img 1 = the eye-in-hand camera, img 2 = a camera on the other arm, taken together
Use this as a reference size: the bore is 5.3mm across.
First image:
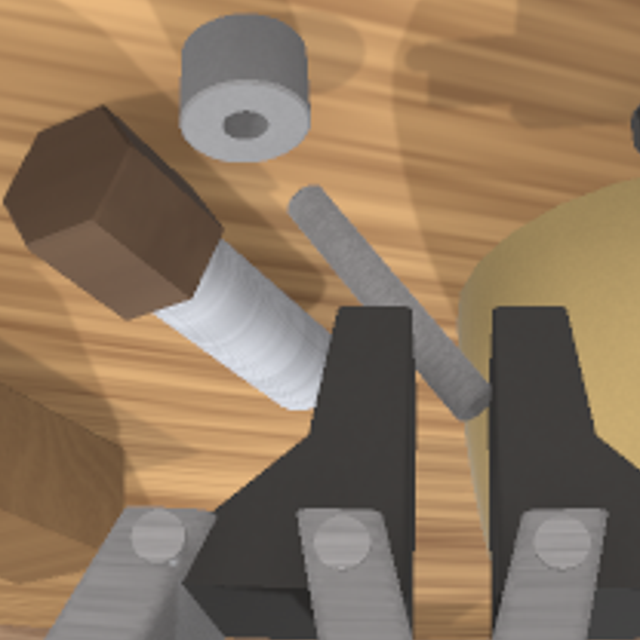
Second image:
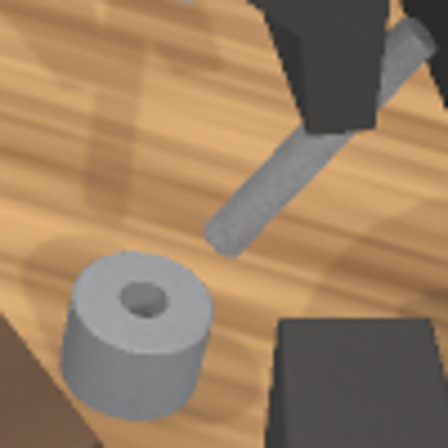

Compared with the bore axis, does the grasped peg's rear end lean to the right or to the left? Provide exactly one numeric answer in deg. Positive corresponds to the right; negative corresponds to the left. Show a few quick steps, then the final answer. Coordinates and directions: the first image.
Tip at [303, 199]
30 mm back along its center line: [469, 396]
If it were straight, that would be at [322, 451]
The difference has a component of 150.0 px to the right
At about 10.23 px/mm, that's 150.0 / 10.23 = 14.7 mm
Its rear end leans asin(14.7 / 30) = 29° that way, so its tip points to the left
Final answer: 29
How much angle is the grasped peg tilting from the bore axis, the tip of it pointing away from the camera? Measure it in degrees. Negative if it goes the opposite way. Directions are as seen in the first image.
4
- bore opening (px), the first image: [245, 125]
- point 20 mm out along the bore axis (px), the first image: [250, 275]
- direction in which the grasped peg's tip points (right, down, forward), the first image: [-0.60, -0.65, 0.47]
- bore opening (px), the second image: [144, 299]
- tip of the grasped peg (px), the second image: [219, 242]
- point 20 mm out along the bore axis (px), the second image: [175, 158]
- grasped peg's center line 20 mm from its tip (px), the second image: [344, 111]
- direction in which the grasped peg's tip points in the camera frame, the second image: [-0.61, 0.68, 0.42]
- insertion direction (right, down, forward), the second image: [-0.15, 0.76, 0.63]
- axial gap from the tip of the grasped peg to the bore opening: 9.8 mm
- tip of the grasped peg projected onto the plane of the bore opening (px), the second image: [202, 309]
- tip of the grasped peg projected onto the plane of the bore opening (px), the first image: [299, 129]
